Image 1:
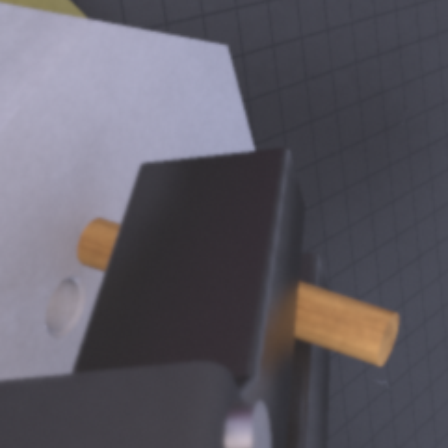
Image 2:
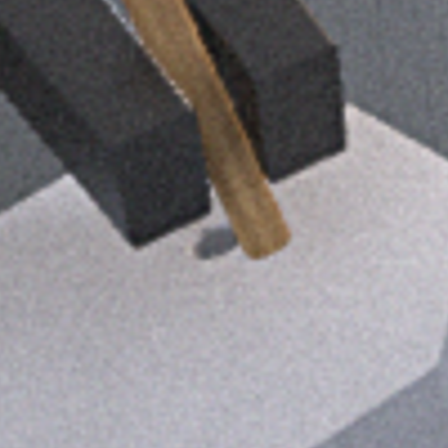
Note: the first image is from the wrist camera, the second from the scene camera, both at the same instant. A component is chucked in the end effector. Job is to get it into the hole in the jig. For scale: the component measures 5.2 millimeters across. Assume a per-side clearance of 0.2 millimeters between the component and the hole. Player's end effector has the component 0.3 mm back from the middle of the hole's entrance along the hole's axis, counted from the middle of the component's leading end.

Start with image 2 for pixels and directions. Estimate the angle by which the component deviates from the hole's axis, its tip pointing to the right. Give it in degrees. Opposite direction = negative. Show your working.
Tip at (267,243)
20 mm back along its center line: (189,79)
If it were straight, that would be at (199,78)
The difference has a component of 9.2 px to the left
At about 10.37 px/mm, that's 9.2 / 10.37 = 0.9 mm
Its rear end leans asin(0.9 / 20) = 3° that way, so its tip points to the right
Answer: 3
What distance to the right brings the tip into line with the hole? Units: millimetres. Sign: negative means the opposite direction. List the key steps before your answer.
Tip at (267,243), hole at (216,240)
Gap along the axis ≈ 0.3 mm
Pushed straight in, it lands at (268,245)
Its miss has a component of 46.4 px to the right
Scale that way ≈ 9.82 px/mm
Offset = 46.4 / 9.82 = 4.7 mm
Answer: -4.7
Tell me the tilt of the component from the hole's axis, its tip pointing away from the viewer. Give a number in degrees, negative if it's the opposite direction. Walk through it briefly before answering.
If it were straight, the component would be seen about 59° from end-on
It's seen about 61° from end-on
Its rear end leans 61 - 59 = 2° away from the viewer, so its tip points toward the viewer
Answer: -2
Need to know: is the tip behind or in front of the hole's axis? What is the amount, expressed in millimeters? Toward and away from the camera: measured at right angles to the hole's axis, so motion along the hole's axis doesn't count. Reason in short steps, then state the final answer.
Image 2: tip at (267,243), hole at (216,240)
Image 1: tip at (93,241), hole at (66,306)
Let g be the gap along the axis, d the offset away from image 2's camera, and s the offset to the right in image 2
s ≈ 4.7 mm
In image 2 it looks -2.4 mm out along the axis: 0.86 g + 0.5 d - 0.01 s = -2.4
In image 1 it looks 0.3 mm out along the axis: 0.85 g - 0.36 d - 0.39 s = 0.3
Solving: g = 0.3 mm, d = -5.2 mm
Answer: in front, 5.2 mm
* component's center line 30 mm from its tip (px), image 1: (357,329)
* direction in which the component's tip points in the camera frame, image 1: [-0.93, -0.24, 0.28]
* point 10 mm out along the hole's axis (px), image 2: (182,161)
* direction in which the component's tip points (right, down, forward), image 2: [0.36, 0.82, 0.45]
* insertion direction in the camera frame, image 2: [0.32, 0.82, 0.48]
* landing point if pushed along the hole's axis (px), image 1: (90,240)
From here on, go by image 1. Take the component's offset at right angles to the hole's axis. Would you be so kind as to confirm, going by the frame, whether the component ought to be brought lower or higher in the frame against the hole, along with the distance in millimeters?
Lower, 7.0 mm
